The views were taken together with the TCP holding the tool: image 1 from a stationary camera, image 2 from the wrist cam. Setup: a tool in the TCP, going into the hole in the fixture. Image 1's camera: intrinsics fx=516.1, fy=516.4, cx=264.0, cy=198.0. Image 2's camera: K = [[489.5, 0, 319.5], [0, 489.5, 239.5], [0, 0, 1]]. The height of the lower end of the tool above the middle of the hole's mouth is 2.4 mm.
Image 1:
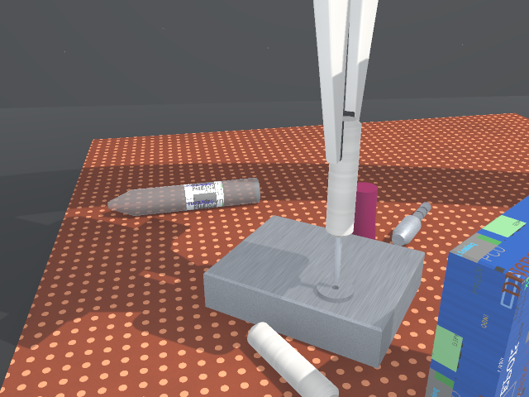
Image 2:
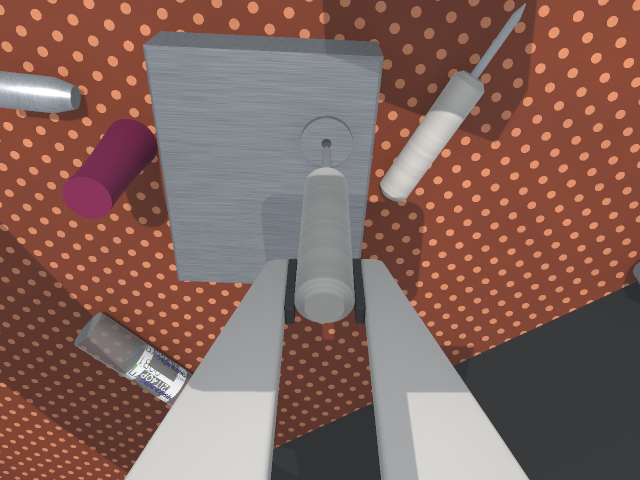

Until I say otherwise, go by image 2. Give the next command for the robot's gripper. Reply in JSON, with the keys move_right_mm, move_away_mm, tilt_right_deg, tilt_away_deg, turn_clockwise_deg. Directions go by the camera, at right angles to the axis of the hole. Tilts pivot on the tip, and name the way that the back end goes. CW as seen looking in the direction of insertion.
{"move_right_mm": 0.0, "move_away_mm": 0.1, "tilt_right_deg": 1, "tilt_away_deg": 0, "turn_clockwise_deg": 0}
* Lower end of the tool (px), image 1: [335, 283]
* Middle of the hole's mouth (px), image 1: [335, 287]
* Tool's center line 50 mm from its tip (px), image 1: [342, 178]
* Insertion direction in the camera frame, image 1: [0.01, 0.91, 0.42]
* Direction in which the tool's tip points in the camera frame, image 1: [0.00, 0.91, 0.41]
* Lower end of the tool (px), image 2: [326, 146]
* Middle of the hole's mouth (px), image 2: [326, 143]
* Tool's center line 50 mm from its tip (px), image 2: [325, 235]
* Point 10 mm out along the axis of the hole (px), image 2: [326, 157]
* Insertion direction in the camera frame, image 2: [0.00, -0.56, 0.83]
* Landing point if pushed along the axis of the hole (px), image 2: [326, 143]
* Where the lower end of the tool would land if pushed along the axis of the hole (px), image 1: [335, 287]
